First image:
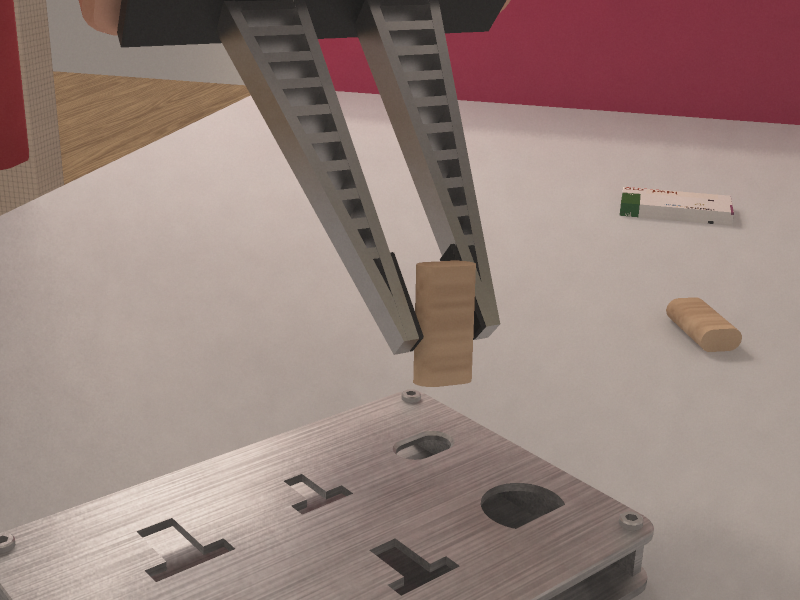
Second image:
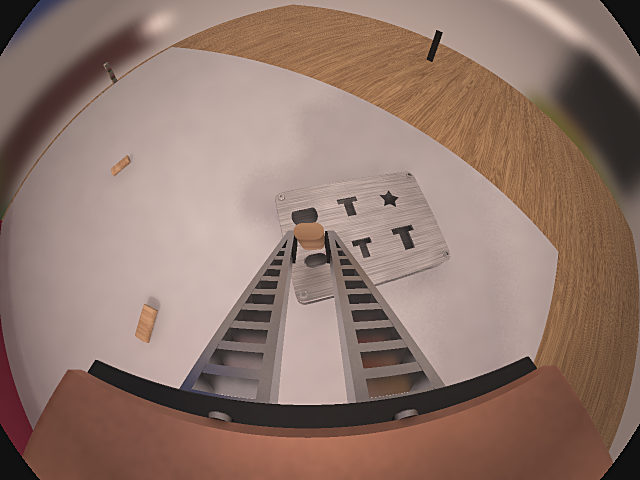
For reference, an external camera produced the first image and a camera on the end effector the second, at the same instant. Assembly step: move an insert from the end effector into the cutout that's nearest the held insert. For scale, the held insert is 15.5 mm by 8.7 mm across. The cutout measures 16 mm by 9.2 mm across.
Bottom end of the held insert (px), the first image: (442, 381)
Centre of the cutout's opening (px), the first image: (423, 444)
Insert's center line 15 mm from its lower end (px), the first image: (444, 322)
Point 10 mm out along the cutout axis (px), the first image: (425, 410)
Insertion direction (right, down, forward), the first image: [-0.02, 0.93, 0.37]
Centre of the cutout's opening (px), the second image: (316, 259)
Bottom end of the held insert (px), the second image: (313, 243)
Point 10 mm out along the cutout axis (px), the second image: (316, 254)
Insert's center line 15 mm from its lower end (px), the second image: (311, 237)
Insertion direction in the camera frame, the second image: [-0.04, 0.38, 0.92]
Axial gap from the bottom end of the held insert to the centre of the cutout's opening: 20.1 mm
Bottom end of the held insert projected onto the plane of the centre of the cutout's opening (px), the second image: (312, 253)
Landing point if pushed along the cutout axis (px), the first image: (439, 451)

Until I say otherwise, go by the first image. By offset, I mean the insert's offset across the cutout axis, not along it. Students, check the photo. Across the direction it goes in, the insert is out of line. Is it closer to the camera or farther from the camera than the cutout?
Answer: Closer

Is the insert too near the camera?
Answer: Yes

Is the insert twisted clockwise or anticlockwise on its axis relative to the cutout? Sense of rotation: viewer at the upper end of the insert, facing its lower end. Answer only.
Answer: Clockwise

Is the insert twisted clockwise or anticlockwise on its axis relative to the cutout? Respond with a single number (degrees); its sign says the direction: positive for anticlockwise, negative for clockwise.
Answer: -13.6

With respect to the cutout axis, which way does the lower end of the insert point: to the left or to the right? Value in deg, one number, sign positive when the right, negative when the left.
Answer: 0.6

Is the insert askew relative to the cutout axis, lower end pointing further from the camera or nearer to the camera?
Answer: Nearer

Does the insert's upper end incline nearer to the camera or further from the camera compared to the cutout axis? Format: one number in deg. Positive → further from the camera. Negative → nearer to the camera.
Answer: 11.2

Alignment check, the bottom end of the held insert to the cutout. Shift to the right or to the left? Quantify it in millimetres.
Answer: Left, 4.1 mm

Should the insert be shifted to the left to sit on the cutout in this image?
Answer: Yes

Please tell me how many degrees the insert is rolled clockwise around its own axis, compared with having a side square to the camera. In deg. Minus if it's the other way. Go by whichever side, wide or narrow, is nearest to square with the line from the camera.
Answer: -29.0

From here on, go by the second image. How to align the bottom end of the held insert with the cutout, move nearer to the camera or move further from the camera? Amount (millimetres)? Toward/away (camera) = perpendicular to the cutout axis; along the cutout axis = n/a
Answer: Nearer, 4.4 mm

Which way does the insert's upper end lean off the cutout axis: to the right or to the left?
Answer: Left

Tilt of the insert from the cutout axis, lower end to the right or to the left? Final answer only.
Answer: Right
